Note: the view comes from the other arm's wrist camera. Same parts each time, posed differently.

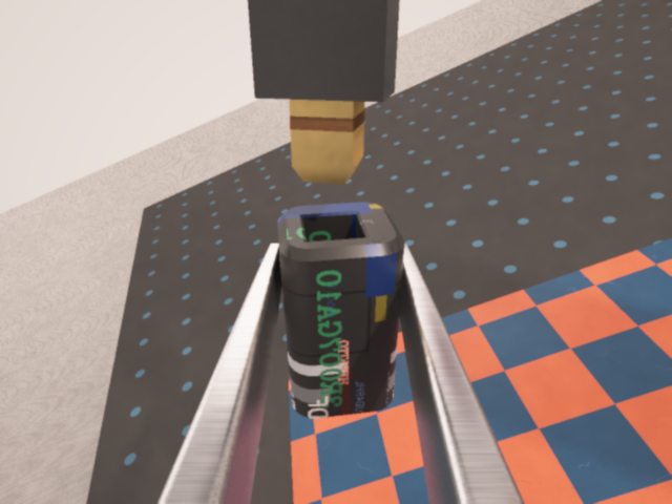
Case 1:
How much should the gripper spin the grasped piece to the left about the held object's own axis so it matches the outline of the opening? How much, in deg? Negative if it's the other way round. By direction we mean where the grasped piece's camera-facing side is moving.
-21
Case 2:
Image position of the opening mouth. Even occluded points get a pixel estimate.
[332, 225]
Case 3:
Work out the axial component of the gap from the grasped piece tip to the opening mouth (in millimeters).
12 mm

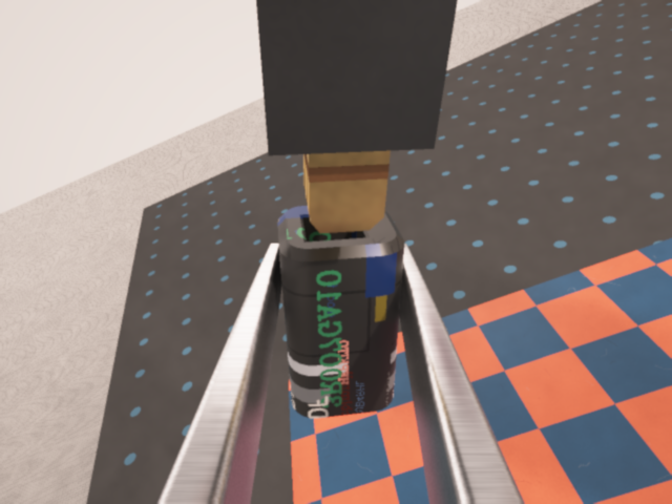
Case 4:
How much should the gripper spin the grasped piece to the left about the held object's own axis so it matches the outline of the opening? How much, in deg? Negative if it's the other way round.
0
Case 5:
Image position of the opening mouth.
[332, 225]
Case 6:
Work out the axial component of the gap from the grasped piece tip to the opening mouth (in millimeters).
10 mm

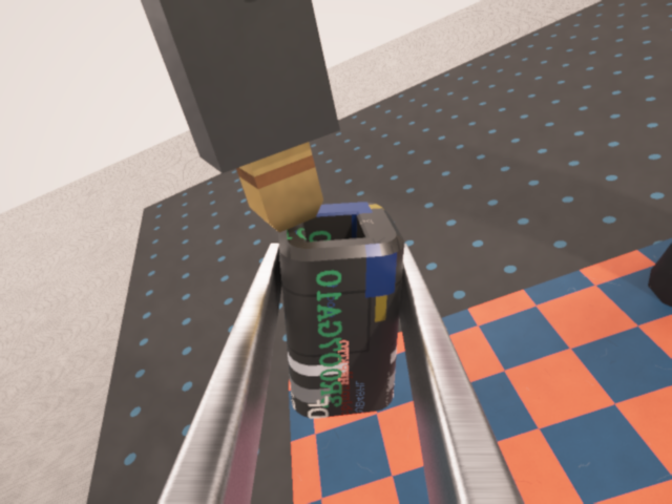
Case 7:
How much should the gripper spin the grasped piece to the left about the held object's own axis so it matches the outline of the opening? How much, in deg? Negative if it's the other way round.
21
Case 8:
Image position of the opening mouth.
[332, 225]
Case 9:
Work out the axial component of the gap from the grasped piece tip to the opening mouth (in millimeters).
3 mm

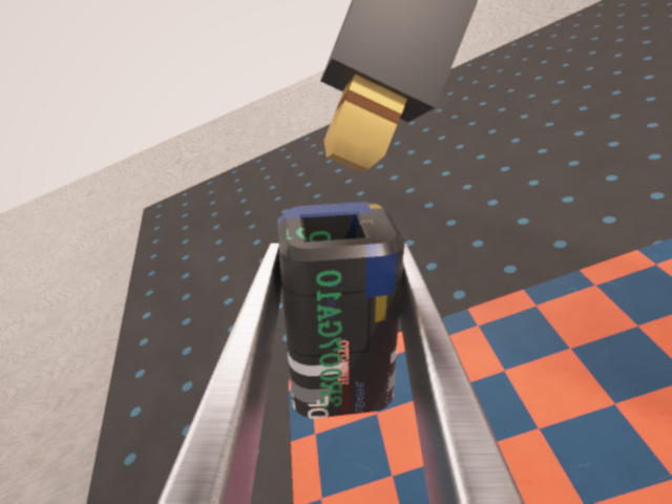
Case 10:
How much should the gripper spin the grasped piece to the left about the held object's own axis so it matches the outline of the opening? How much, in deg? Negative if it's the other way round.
-2
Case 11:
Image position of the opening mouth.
[332, 225]
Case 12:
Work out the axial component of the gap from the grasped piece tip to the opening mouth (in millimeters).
13 mm

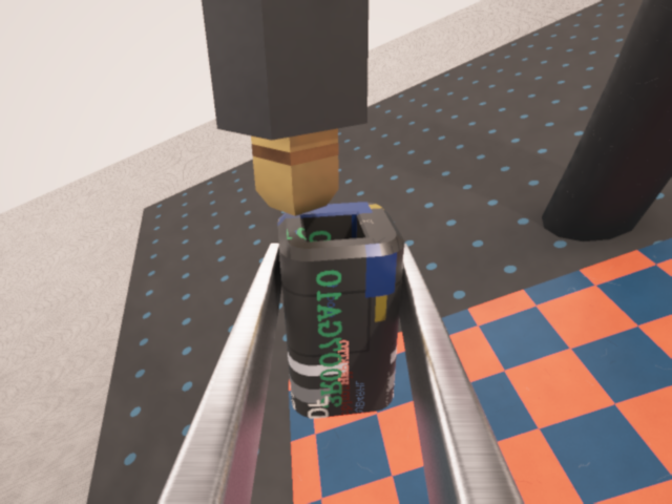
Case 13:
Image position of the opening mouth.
[332, 225]
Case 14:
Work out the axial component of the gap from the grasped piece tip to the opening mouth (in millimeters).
6 mm

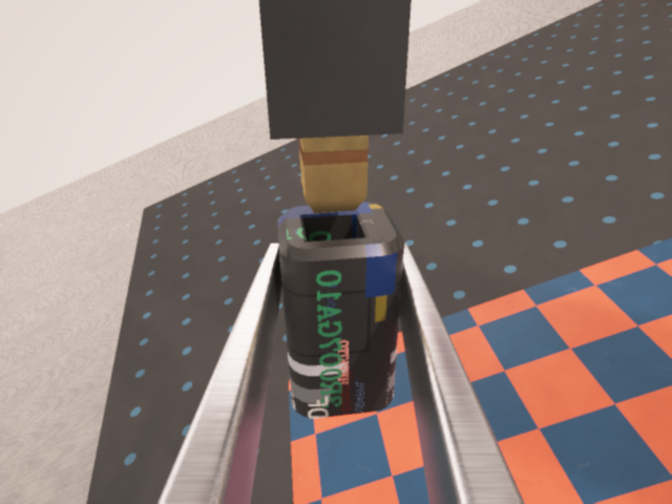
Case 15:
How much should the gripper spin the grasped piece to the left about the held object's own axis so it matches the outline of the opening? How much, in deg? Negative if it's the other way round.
0
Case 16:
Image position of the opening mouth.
[332, 225]
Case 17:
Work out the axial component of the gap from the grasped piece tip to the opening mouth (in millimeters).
6 mm

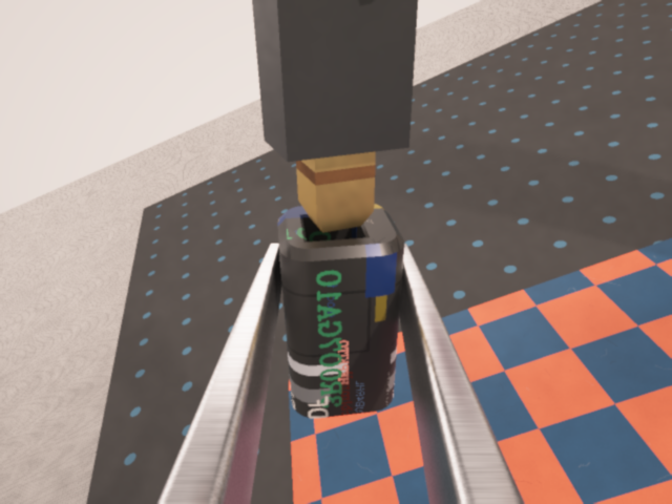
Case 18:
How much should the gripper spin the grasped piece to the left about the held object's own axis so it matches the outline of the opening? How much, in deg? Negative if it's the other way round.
14
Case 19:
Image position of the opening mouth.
[332, 225]
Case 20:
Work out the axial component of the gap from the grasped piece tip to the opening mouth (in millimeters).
2 mm

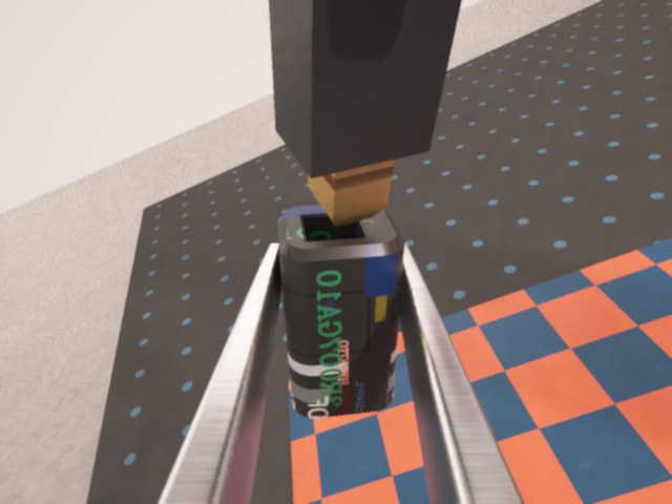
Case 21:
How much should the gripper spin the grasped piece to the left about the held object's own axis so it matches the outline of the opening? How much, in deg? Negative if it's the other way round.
18
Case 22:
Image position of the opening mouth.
[332, 225]
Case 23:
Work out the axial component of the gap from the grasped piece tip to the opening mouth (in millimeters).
4 mm
